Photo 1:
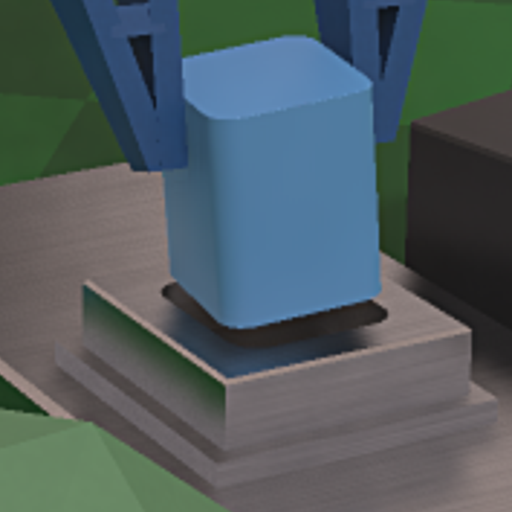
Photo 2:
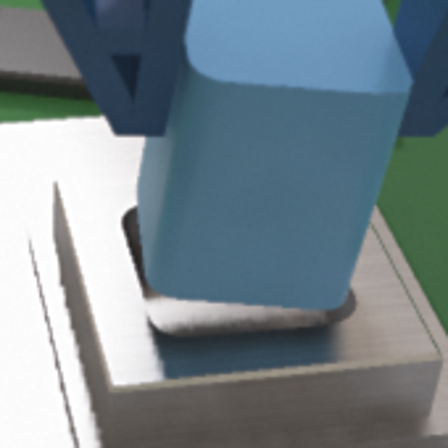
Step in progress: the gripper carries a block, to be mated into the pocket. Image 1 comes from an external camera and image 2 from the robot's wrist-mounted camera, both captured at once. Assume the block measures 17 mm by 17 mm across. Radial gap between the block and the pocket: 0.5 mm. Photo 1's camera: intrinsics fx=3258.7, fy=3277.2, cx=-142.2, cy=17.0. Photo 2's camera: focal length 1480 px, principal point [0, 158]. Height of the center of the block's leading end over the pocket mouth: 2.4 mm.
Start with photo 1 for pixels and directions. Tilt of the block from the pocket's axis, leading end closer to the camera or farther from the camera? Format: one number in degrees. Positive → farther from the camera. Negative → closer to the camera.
3
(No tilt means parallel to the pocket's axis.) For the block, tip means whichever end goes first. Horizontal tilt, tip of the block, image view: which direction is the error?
Right
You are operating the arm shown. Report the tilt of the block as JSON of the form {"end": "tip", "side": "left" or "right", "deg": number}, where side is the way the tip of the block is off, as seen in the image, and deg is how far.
{"end": "tip", "side": "right", "deg": 5}
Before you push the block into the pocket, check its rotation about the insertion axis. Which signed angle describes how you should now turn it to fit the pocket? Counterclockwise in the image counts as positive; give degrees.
+8°
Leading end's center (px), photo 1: [274, 280]
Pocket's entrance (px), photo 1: [273, 302]
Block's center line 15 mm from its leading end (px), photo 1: [265, 138]
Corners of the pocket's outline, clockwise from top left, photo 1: [148, 287], [301, 255], [401, 318], [243, 352]
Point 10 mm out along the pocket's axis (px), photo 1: [276, 207]
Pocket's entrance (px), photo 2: [234, 260]
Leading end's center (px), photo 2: [237, 239]
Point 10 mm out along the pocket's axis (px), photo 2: [246, 169]
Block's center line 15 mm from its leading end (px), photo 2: [272, 96]
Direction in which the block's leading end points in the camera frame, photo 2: [-0.09, 0.80, 0.59]
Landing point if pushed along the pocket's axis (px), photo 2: [234, 260]
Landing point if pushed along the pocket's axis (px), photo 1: [273, 302]
